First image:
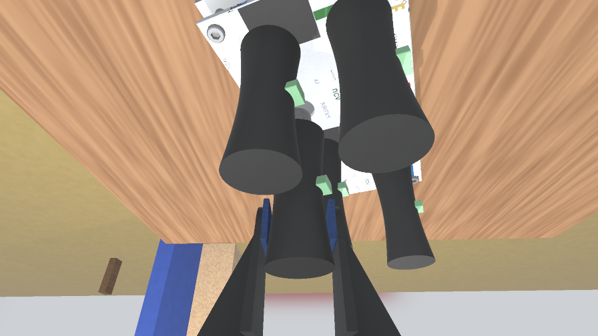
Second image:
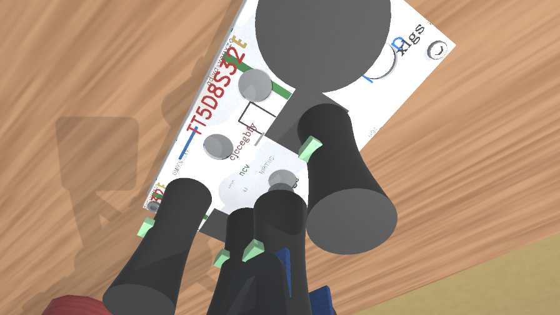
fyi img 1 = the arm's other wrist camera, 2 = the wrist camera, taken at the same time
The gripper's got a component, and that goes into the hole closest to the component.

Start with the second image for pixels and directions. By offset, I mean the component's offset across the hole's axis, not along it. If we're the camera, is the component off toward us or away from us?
away from us

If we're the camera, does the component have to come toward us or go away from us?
toward us
